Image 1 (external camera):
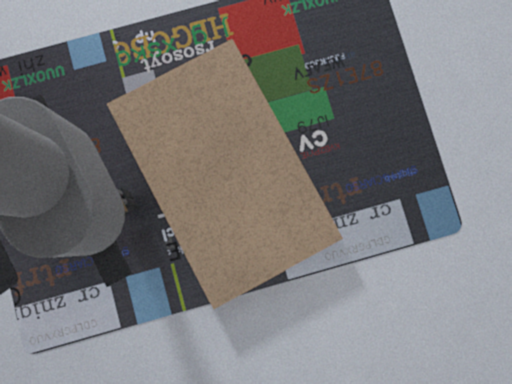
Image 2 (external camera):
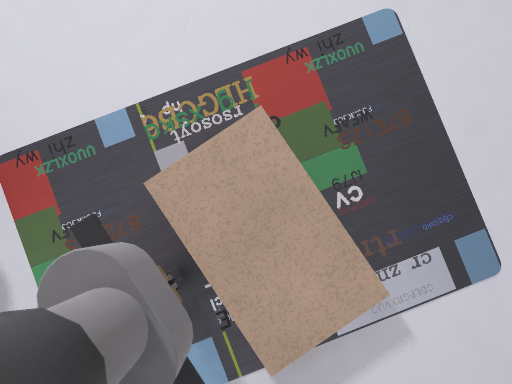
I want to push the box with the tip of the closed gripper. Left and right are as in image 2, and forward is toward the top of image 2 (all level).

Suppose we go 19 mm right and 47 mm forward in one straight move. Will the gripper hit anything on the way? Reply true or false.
true
